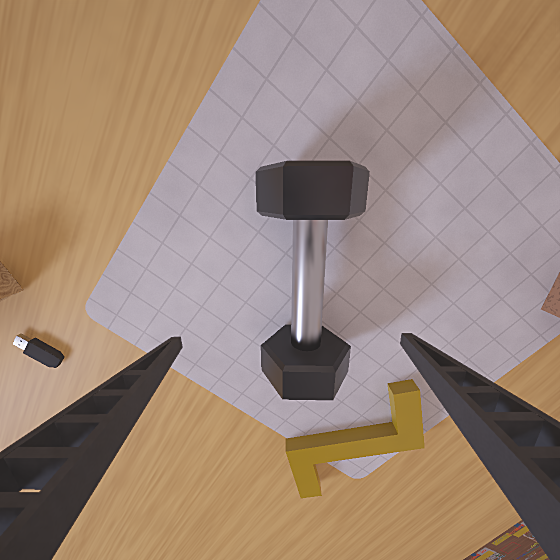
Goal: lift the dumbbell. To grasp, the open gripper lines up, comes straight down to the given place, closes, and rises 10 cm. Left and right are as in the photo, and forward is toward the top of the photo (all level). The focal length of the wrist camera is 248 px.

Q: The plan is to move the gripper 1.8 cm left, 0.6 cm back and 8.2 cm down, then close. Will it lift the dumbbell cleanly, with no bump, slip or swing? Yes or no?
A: Yes

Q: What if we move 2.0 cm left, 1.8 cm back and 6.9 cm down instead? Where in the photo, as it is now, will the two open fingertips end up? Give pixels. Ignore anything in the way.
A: (195, 310) and (327, 307)

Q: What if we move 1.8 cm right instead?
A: (221, 343) and (442, 339)

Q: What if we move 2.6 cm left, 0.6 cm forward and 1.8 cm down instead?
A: (143, 311) and (332, 307)
